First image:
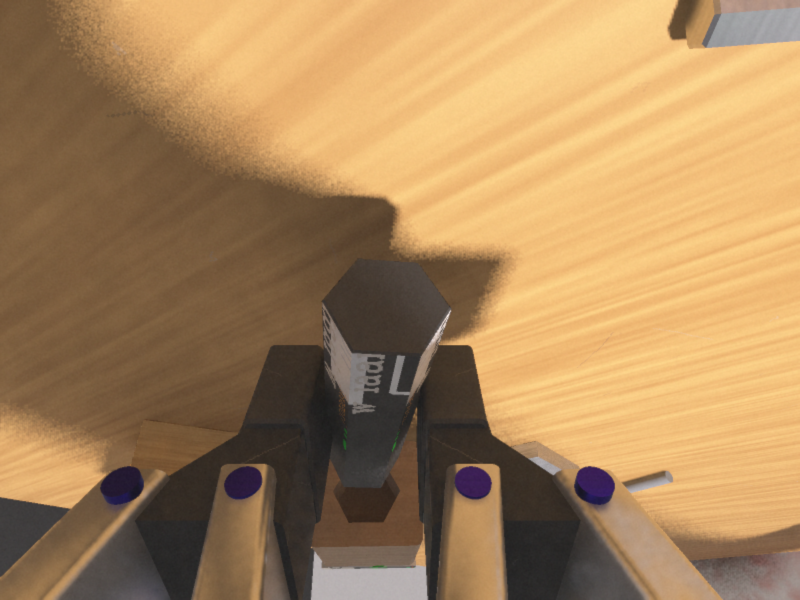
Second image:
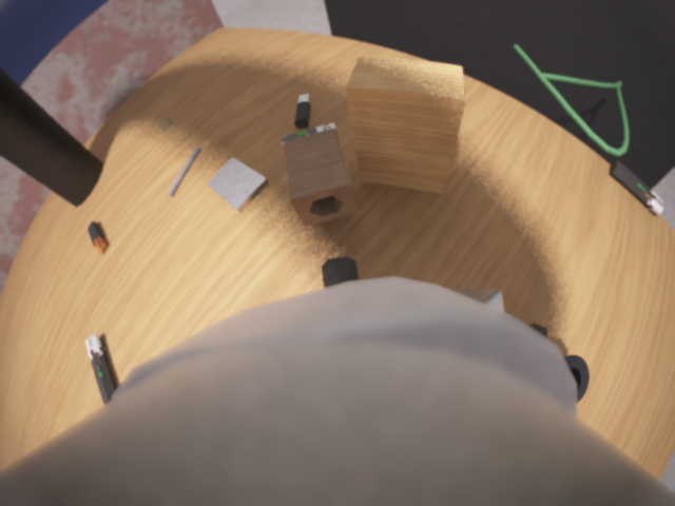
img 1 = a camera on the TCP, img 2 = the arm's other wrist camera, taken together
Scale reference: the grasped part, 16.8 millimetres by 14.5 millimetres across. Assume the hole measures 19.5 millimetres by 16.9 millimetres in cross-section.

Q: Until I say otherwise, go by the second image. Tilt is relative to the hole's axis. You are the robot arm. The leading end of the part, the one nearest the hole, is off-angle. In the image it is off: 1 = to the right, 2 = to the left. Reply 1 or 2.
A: 1
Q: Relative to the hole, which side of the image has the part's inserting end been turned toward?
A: Right
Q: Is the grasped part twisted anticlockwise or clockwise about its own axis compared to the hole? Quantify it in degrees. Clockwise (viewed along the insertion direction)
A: 1° clockwise
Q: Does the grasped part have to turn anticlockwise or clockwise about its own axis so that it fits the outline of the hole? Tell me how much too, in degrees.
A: 1° anticlockwise
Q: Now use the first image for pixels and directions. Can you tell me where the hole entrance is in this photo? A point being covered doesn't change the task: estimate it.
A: (366, 491)
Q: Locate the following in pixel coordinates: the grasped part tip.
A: (363, 455)
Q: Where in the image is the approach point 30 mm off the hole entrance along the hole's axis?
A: (363, 459)
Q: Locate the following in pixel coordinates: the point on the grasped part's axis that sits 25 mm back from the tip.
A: (369, 417)
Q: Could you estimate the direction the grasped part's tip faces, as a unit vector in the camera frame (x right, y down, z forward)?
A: [-0.11, 0.56, 0.82]
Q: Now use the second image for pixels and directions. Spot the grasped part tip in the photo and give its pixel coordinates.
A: (338, 262)
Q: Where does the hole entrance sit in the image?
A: (326, 206)
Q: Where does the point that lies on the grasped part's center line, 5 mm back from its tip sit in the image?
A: (339, 272)
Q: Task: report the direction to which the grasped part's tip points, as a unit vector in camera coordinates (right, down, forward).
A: [-0.12, -0.91, 0.39]
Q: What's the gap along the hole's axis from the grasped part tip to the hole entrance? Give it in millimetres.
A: 32 mm
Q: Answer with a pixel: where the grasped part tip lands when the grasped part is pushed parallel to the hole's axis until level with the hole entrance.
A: (326, 207)
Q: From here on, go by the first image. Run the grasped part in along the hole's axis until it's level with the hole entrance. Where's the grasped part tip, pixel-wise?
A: (366, 489)
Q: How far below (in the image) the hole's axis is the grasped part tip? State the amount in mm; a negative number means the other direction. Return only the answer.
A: 0
